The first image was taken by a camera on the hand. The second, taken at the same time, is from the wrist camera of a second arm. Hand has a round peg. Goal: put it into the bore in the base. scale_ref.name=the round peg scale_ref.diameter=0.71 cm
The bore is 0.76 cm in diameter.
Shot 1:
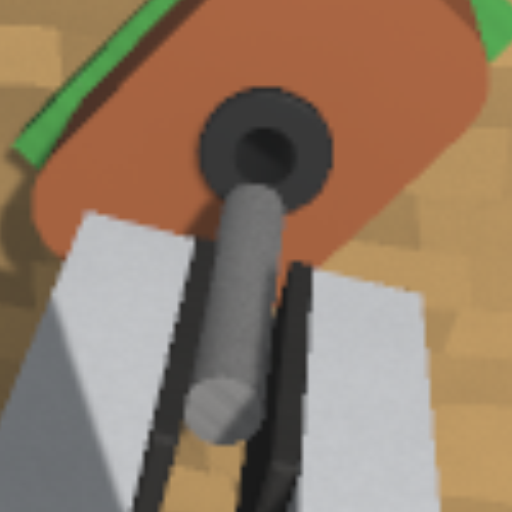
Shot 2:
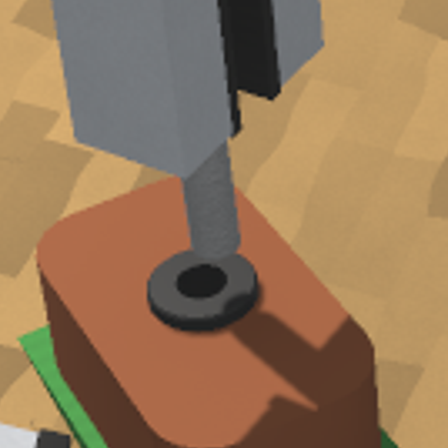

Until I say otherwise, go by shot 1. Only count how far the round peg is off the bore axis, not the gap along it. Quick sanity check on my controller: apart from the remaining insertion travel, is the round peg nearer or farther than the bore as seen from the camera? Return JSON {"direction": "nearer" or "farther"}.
{"direction": "farther"}
